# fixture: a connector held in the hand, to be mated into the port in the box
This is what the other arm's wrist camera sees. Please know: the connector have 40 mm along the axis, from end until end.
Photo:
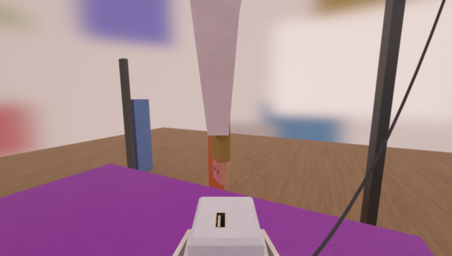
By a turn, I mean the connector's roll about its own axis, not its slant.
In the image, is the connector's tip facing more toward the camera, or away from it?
Away
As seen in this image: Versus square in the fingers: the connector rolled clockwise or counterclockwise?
Counterclockwise
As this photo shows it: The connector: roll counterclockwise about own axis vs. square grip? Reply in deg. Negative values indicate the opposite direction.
20.8
